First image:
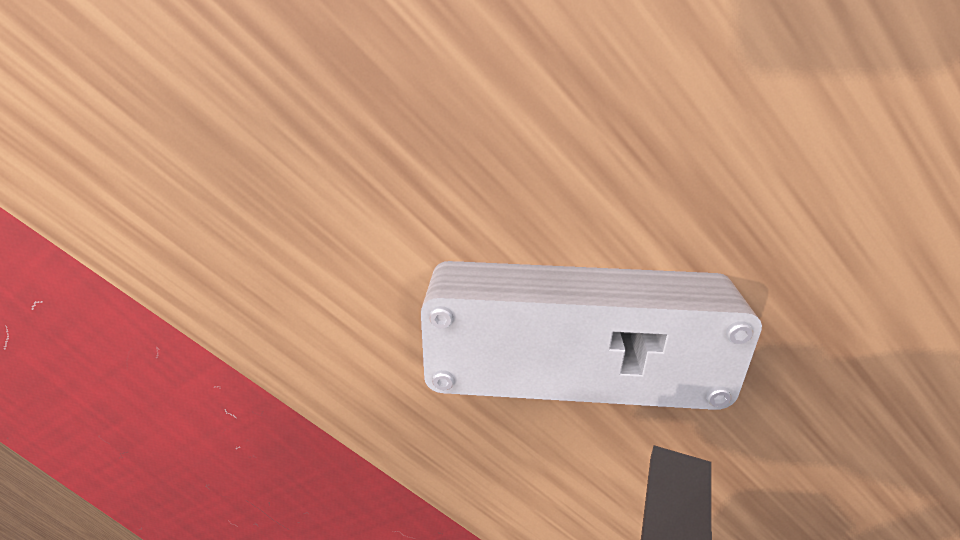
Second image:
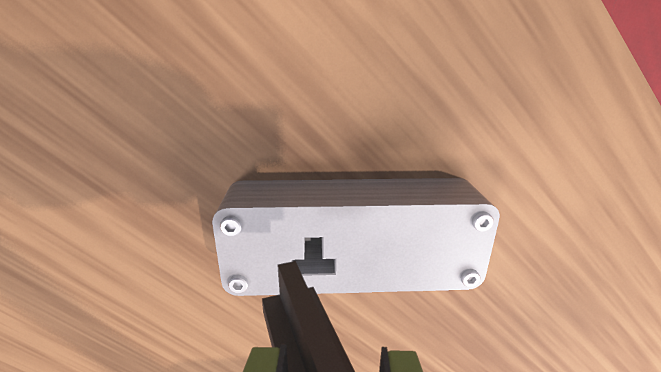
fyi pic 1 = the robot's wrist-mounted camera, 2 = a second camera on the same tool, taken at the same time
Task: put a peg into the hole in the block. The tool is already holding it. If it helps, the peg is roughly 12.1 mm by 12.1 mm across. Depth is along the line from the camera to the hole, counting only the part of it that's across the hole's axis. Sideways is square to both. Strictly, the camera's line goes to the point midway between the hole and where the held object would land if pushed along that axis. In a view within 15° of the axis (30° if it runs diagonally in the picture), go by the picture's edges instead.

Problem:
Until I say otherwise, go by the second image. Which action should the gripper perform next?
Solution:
Tilt the peg's tail end 17.0 deg to the left and 3.3 deg further from the camera, pivoting on its leading end. Shift the peg 6.4 mm to the right and 11.3 mm further from the camera. Then slide it straight in.
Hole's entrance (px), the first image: (635, 355)
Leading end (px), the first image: (676, 470)
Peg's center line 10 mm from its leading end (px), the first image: (673, 508)
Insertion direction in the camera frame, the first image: [0.07, -0.48, 0.87]
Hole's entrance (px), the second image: (313, 256)
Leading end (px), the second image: (287, 285)
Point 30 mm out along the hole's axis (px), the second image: (313, 333)
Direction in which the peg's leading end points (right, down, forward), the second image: [-0.34, -0.35, 0.87]
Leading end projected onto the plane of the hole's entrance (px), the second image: (293, 224)
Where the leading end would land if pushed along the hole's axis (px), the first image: (649, 389)
